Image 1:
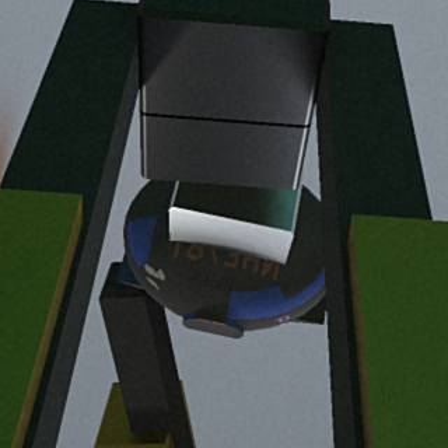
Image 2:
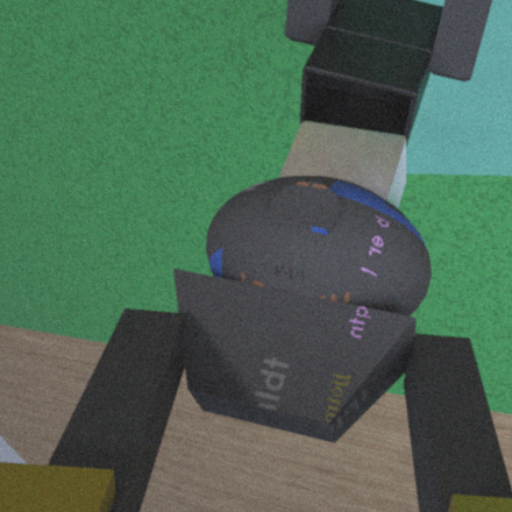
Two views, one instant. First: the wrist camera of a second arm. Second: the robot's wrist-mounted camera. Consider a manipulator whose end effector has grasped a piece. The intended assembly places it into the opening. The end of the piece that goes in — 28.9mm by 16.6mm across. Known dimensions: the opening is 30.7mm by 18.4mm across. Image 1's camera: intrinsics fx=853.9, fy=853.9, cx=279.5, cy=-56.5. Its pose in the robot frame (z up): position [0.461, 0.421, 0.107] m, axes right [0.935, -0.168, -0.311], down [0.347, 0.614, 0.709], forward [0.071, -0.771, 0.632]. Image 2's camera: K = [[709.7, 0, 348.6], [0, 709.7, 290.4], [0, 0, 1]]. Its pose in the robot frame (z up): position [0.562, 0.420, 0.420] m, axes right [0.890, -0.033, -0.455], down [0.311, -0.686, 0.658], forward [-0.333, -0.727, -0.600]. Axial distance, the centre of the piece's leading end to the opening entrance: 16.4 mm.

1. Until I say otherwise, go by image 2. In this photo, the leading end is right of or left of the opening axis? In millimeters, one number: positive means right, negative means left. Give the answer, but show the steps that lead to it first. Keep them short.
Leading end at (356,148), opening at (355,110)
Gap along the axis ≈ 16.4 mm
Pushed straight in, it lands at (370,114)
Its miss has a component of 14.8 px right
Scale that way ≈ 3.45 px/mm
Offset = 14.8 / 3.45 = 4.3 mm
Answer: 4.3

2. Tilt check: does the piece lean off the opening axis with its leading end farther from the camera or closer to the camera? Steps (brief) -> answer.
If it were straight, the piece would be seen about 40° from end-on
It's seen about 51° from end-on
Its rear end leans 51 - 40 = 11° farther from the camera, so its leading end points closer to the camera
Answer: Closer

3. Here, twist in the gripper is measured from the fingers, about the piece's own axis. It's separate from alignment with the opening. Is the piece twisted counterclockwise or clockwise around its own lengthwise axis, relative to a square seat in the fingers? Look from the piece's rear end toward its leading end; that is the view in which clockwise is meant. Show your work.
Across its leading end, its midline runs from (309,141) to (404,156)
Square in the fingers, that would run from (308,135) to (404,162)
So it's rolled about 10° counterclockwise
Answer: Counterclockwise

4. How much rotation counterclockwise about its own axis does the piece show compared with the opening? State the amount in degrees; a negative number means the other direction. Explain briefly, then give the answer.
Across its leading end, its midline runs from (309,141) to (404,156)
Matched to the opening, that would run from (308,136) to (404,160)
So it's rolled about 8° counterclockwise
Answer: 8

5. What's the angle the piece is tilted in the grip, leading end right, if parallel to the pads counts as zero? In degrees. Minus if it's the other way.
13
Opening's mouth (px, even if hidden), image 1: (223,143)
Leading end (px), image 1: (238,186)
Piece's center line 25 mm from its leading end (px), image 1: (233,224)
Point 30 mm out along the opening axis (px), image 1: (217,216)
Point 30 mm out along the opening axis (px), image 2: (327,176)
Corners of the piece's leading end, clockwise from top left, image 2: (305,121), (404,136), (404,174), (312,159)
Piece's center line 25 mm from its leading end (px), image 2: (331,220)
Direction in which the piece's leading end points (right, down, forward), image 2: [0.27, -0.84, 0.48]
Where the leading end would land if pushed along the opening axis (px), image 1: (243,144)
